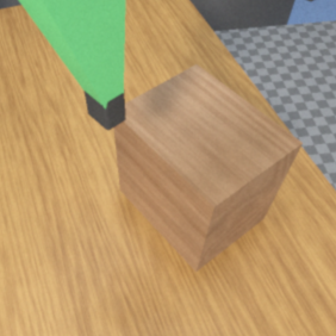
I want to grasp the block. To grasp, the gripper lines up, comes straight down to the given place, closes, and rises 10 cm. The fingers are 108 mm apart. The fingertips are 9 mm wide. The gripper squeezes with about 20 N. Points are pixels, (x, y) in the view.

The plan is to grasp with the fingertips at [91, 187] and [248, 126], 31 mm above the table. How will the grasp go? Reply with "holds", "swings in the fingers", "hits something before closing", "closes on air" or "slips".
holds
